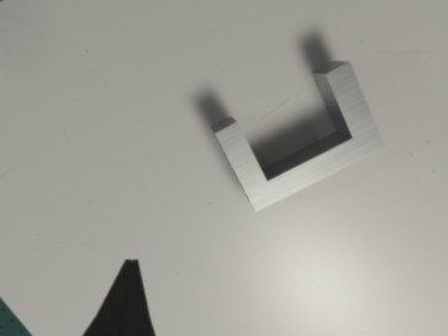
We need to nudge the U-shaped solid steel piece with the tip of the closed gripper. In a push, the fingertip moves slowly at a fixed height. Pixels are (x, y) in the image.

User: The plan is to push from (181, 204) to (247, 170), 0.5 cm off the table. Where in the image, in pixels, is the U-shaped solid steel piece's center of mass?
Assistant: (298, 146)

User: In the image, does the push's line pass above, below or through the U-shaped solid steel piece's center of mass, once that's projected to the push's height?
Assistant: Through it

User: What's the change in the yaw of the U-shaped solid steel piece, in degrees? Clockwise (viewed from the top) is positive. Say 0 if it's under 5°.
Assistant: 0
